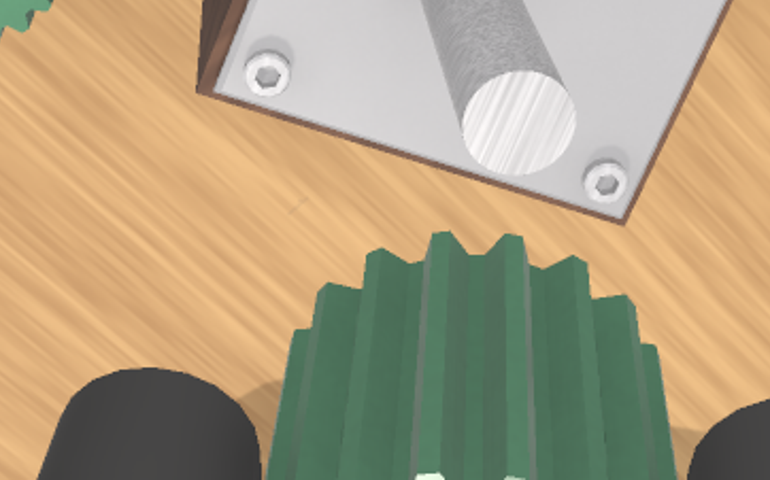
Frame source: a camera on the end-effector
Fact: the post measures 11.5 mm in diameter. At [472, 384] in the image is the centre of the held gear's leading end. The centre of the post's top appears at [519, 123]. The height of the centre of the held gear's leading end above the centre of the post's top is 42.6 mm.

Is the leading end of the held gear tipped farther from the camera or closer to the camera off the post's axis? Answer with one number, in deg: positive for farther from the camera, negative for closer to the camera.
-3
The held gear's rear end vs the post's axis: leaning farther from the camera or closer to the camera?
Farther
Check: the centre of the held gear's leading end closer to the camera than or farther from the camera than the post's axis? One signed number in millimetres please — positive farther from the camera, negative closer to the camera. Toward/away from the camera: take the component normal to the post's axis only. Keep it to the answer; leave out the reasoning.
-5
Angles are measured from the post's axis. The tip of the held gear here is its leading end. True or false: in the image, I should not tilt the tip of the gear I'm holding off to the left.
False
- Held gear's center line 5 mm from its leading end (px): [471, 439]
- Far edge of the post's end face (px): [534, 172]
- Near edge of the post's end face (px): [503, 74]
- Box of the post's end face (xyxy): [462, 70, 575, 175]
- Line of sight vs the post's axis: 29 deg
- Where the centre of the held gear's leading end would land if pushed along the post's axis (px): [406, 108]
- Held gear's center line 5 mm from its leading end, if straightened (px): [484, 432]
